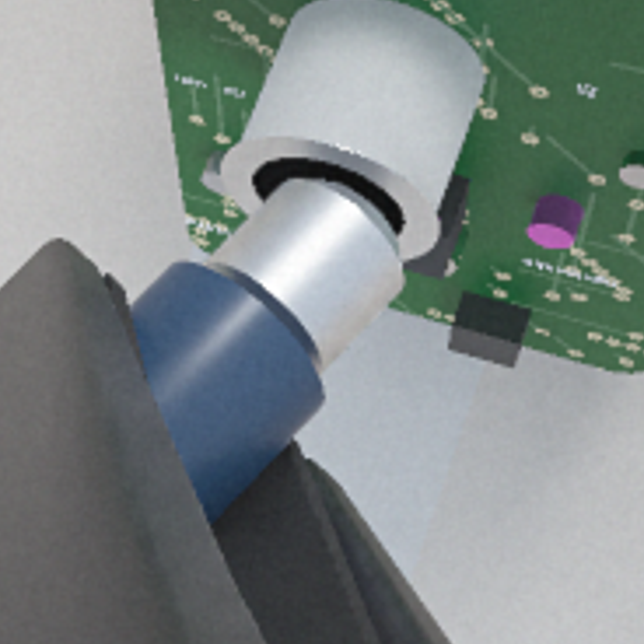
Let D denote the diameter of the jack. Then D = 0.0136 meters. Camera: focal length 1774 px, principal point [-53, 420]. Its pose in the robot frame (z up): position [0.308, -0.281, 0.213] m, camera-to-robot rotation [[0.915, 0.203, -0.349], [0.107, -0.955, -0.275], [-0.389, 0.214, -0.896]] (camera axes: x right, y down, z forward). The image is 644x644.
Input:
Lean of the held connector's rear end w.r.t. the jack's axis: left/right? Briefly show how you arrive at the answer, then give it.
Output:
Tip at [355, 223]
20 mm back along its center line: [193, 389]
If it were straight, that would be at [273, 435]
The difference has a component of 90.9 px left
At about 12.62 px/mm, that's 90.9 / 12.62 = 7.2 mm
Its rear end leans asin(7.2 / 20) = 21° that way, so its tip points right
So: left

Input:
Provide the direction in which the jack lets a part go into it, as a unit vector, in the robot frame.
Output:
[0.08, 0.80, -0.59]

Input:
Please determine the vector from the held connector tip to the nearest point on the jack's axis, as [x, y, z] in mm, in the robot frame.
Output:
[-3.7, -2.0, -3.2]

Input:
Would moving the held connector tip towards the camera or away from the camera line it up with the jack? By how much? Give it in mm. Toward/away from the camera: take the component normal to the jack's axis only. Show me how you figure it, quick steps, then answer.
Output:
Tip at [355, 223], jack at [327, 201]
Gap along the axis ≈ 3.4 mm
Pushed straight in, it lands at [368, 189]
Its miss has a component of 25.3 px towards the camera
Scale that way ≈ 5.6 px/mm
Offset = 25.3 / 5.6 = 4.5 mm
So: 4.5 mm away
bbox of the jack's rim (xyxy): [252, 156, 405, 244]
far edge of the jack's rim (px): [315, 235]
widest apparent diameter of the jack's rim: 160 px
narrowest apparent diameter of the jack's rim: 74 px
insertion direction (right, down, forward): [0.39, -0.88, 0.28]
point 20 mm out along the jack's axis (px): [247, 404]
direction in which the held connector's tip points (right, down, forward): [0.70, -0.69, 0.20]
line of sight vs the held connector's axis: 65 deg
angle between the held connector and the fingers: 61 deg
